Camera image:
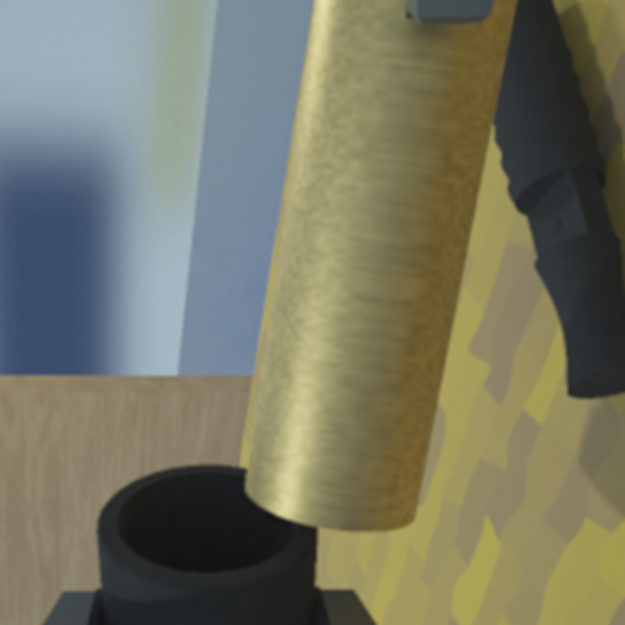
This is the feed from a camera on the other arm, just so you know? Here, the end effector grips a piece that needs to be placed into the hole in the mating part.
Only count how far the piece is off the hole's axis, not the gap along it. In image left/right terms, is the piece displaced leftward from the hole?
No
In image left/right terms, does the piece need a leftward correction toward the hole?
Yes
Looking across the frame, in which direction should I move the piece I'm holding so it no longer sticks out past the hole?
To the left.
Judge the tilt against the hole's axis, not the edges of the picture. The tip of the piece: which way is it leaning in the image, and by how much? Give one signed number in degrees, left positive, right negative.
6.6°
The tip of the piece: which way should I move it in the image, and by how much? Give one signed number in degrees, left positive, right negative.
-6.6°
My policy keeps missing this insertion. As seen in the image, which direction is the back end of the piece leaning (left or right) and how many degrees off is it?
Right, 6.6 degrees
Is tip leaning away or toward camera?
toward
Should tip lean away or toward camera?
away
